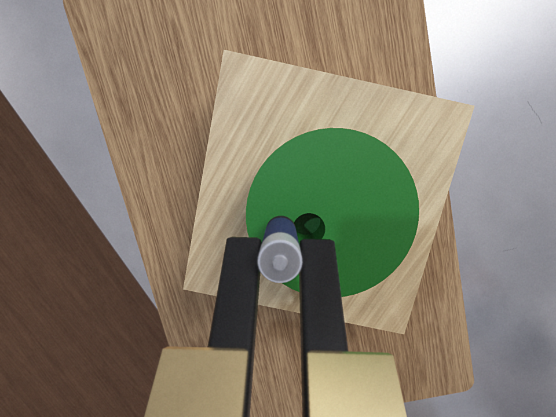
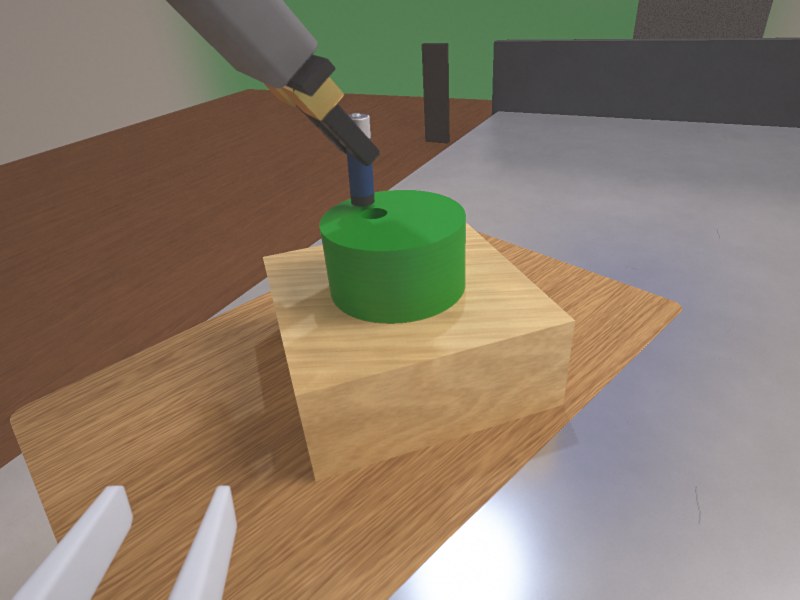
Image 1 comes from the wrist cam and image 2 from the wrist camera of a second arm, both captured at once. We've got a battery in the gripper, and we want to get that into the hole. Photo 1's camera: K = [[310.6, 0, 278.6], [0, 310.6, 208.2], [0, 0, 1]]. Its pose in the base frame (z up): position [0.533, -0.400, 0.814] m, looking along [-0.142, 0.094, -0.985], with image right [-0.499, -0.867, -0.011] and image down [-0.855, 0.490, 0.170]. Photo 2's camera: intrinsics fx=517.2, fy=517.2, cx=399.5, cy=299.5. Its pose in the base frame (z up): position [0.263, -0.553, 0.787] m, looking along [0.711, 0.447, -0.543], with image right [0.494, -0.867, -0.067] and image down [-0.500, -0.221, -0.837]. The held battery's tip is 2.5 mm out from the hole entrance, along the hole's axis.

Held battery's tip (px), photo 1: (280, 230)
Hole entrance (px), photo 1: (308, 229)
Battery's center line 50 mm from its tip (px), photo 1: (279, 262)
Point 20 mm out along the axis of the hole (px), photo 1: (312, 240)
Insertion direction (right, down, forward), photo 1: [0.01, -0.17, 0.99]
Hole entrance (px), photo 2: (373, 213)
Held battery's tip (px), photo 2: (363, 202)
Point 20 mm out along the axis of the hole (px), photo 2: (370, 180)
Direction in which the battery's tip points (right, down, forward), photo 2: [0.04, 0.85, 0.53]
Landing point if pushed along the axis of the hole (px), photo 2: (363, 206)
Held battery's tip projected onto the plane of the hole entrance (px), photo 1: (280, 228)

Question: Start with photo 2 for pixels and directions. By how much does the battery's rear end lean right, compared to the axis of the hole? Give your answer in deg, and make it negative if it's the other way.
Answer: 2

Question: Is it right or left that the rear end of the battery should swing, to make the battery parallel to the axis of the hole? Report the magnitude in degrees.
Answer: Left, 2°

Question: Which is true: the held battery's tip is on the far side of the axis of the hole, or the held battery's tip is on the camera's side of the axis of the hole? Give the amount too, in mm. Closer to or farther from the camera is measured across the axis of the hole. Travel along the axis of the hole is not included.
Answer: Far side, 12 mm

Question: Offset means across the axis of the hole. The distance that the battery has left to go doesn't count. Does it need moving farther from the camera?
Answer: No.

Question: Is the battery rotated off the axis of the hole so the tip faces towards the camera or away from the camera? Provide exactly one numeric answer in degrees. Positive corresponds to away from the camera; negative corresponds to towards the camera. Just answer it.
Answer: -1
